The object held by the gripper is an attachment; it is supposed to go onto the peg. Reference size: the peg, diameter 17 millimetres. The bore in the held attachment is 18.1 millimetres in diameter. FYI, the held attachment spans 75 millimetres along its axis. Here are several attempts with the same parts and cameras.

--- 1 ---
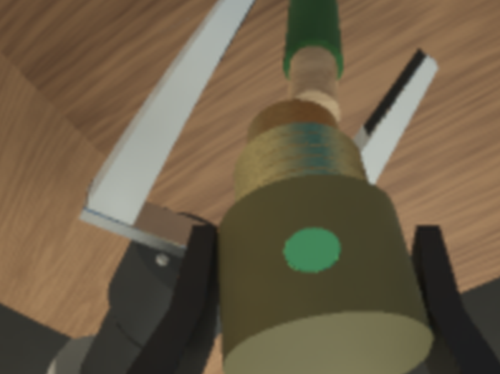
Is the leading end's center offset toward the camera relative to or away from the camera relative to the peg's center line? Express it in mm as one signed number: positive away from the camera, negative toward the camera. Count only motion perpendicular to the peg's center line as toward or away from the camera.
-1.0
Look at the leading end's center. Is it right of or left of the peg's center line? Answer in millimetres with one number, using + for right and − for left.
-6.1
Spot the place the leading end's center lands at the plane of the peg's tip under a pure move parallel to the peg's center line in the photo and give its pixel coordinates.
(294, 111)

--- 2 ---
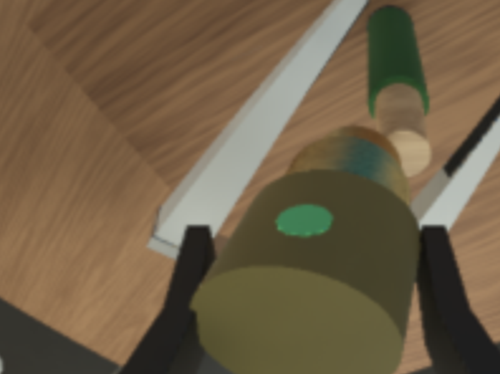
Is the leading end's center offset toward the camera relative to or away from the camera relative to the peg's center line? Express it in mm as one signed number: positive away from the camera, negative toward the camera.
1.0
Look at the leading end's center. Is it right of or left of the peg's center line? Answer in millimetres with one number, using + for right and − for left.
-14.5
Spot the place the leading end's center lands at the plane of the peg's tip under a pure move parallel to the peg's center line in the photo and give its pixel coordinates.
(357, 159)

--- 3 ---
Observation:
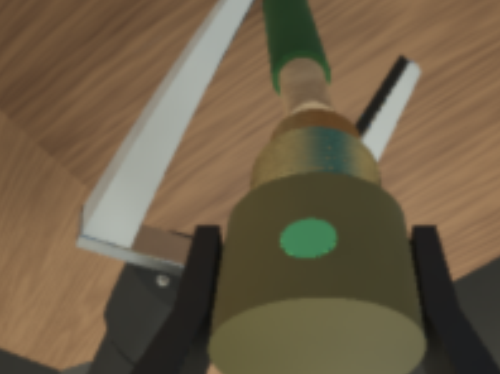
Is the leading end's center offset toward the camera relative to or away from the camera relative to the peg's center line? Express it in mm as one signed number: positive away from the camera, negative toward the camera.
-1.8
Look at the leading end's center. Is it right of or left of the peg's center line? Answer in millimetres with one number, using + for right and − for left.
-0.5
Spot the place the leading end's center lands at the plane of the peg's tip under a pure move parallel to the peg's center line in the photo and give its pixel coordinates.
(309, 121)

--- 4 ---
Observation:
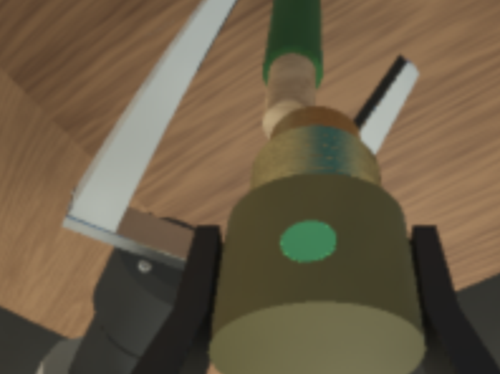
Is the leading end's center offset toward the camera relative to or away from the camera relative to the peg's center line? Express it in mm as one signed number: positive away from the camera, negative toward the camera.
-0.5
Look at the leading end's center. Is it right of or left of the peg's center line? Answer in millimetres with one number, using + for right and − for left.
8.2
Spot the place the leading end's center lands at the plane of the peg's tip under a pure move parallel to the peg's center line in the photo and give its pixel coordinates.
(315, 124)

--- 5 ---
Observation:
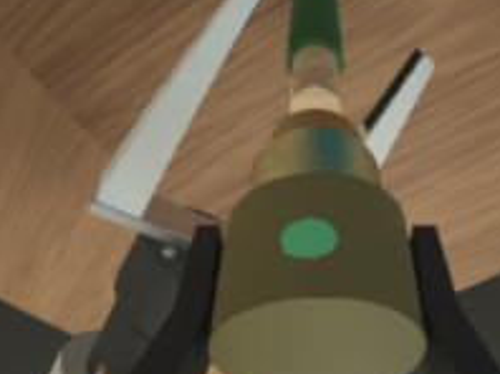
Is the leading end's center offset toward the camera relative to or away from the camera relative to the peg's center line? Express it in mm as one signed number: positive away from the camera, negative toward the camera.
0.0
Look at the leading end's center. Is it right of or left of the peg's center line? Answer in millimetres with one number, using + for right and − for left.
0.0
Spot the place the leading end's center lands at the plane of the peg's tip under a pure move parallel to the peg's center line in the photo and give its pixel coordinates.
(315, 109)

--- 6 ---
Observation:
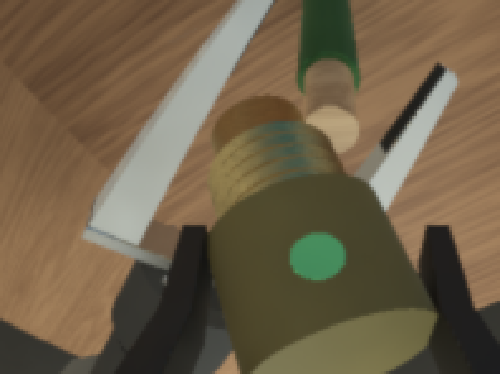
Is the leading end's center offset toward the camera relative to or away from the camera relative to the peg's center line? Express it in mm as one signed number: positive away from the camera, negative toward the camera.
-1.4
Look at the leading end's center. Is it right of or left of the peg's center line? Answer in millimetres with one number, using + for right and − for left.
-21.6
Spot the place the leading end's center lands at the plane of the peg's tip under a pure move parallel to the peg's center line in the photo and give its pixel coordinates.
(258, 123)

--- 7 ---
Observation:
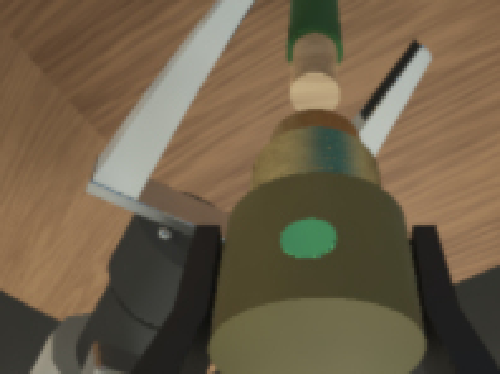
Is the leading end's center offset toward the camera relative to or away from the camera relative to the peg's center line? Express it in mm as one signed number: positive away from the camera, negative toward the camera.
2.2
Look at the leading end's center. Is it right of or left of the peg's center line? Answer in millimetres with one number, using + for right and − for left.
0.0
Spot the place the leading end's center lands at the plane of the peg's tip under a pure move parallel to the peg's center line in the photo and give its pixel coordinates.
(315, 100)

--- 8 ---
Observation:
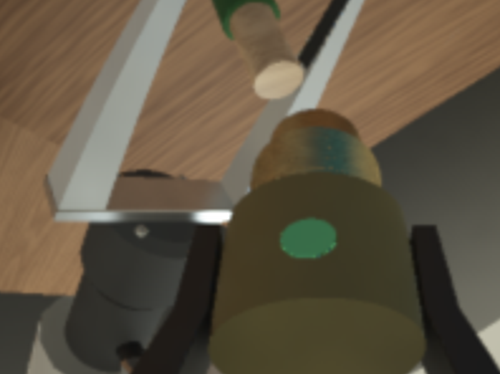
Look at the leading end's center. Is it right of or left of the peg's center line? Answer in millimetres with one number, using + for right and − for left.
2.0
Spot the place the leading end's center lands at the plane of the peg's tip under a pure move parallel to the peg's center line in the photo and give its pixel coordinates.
(284, 78)
